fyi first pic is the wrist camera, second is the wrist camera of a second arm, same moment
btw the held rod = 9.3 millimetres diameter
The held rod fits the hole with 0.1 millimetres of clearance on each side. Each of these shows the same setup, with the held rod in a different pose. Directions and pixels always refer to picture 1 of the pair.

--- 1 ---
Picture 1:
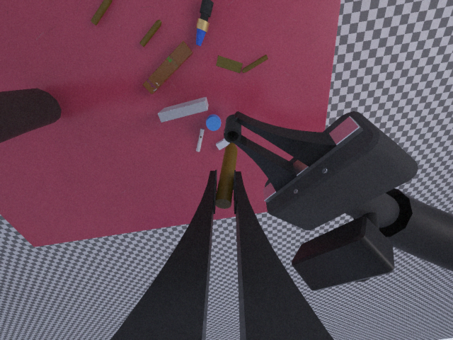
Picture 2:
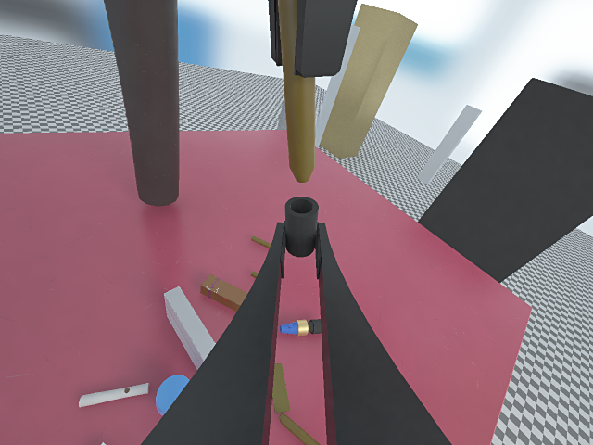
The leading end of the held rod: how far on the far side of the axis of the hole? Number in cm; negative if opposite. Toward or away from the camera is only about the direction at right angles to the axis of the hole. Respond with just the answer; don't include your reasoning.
0.01
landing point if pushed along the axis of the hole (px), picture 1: (232, 136)

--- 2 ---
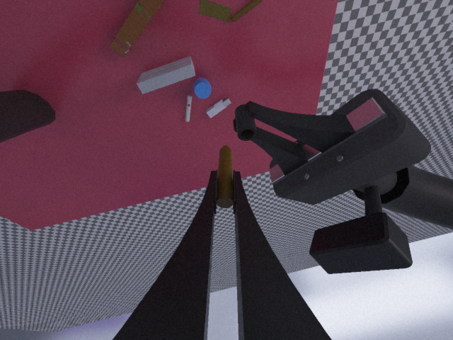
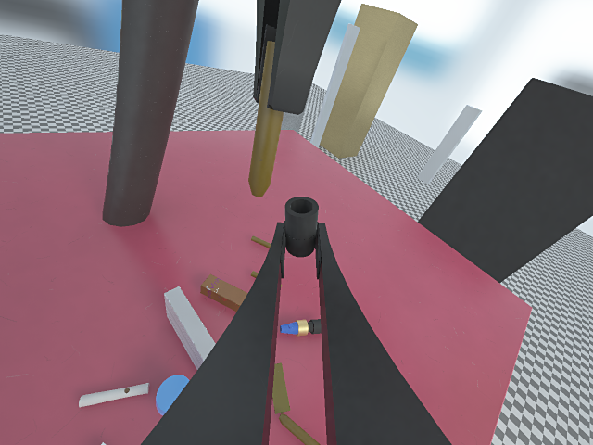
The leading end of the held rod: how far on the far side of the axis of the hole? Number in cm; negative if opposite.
1.08
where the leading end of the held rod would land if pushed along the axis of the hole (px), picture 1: (225, 146)

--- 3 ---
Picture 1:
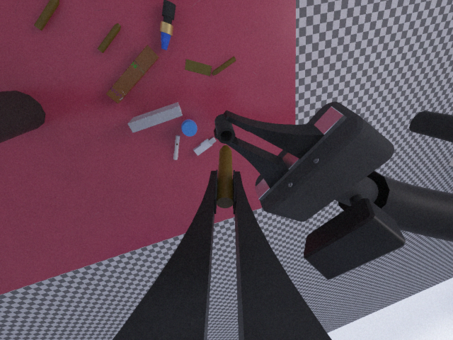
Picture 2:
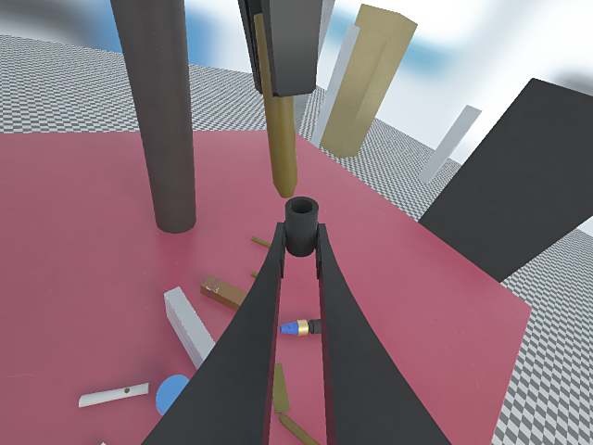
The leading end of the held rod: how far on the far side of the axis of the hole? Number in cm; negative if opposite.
0.57
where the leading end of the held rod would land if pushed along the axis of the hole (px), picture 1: (224, 143)

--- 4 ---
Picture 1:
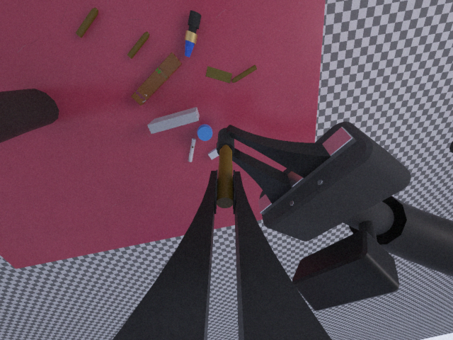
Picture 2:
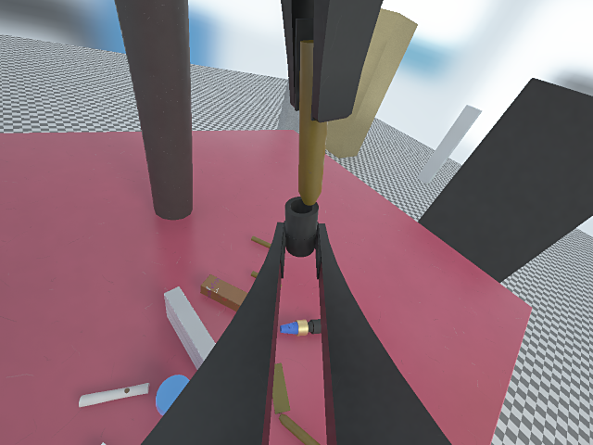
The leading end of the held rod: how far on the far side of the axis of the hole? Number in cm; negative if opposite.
-0.36
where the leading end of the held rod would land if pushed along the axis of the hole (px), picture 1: (225, 146)

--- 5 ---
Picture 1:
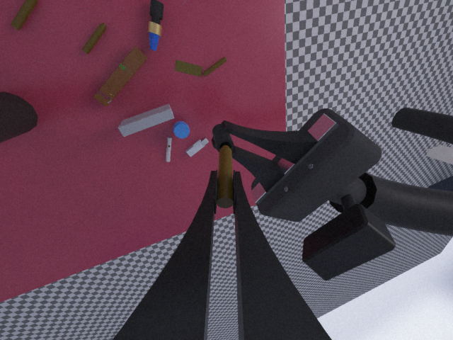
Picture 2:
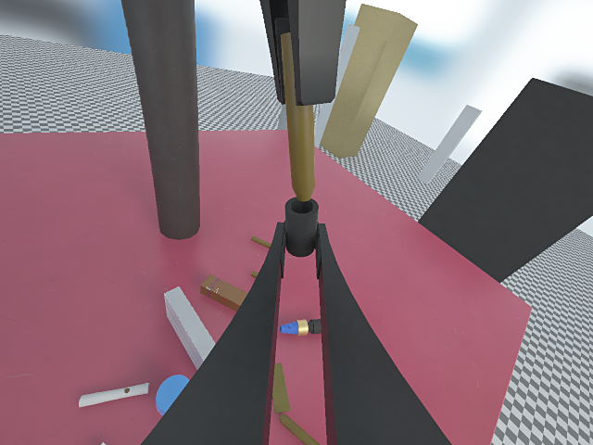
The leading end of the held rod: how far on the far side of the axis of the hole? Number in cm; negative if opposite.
-0.14
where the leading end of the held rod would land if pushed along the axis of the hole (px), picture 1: (224, 145)
